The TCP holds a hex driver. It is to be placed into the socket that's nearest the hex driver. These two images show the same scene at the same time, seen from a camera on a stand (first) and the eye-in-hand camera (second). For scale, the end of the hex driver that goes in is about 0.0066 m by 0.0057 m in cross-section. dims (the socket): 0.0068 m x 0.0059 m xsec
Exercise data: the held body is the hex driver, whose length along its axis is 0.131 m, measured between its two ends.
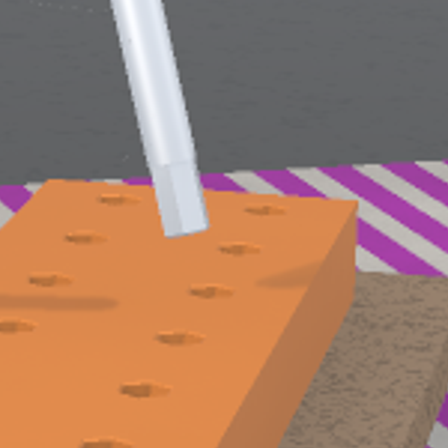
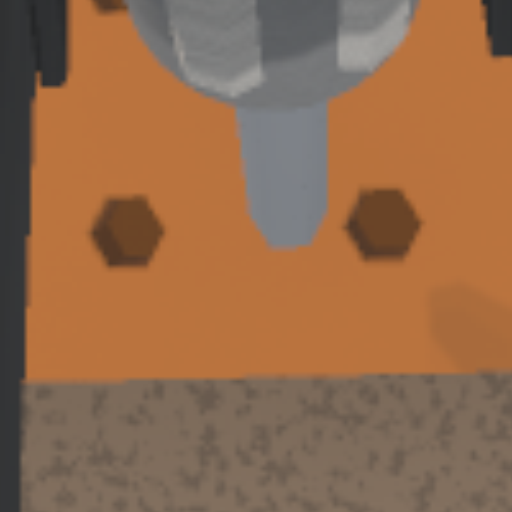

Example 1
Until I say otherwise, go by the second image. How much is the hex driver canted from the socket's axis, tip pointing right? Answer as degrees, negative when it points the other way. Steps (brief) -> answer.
Tip at (288,214)
50 mm back along its center line: (279,78)
If it were straight, that would be at (184,293)
The difference has a component of 89.4 px right
At about 14.58 px/mm, that's 89.4 / 14.58 = 6.1 mm
Its back end leans asin(6.1 / 50) = 7° that way, so its tip points left
So: -7
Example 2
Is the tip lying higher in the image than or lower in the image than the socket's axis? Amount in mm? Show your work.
Tip at (288,214), socket at (382,225)
Gap along the axis ≈ 9.8 mm
Pushed straight in, it lands at (303,202)
Its miss has a component of 21.4 px up in the image
Scale that way ≈ 11.58 px/mm
Offset = 21.4 / 11.58 = 1.8 mm
So: higher, 1.8 mm
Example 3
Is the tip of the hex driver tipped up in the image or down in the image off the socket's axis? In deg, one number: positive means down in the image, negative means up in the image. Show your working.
Tip at (288,214)
50 mm back along its center line: (279,78)
If it were straight, that would be at (184,293)
The difference has a component of 212.5 px up in the image
At about 15.22 px/mm, that's 212.5 / 15.22 = 14.0 mm
Its back end leans asin(14.0 / 50) = 16° that way, so its tip points down in the image
So: 16
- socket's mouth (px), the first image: (211,290)
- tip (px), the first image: (188,233)
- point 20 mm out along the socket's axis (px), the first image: (215,150)
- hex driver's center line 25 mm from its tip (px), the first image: (148,53)
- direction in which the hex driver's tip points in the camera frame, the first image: [0.21, 0.98, 0.05]
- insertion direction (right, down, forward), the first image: [-0.05, 0.98, 0.21]
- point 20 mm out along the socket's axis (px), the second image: (357,252)
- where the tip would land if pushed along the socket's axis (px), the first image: (186,303)
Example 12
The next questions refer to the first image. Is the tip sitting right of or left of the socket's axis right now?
left
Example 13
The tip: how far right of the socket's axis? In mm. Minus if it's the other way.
-3.3
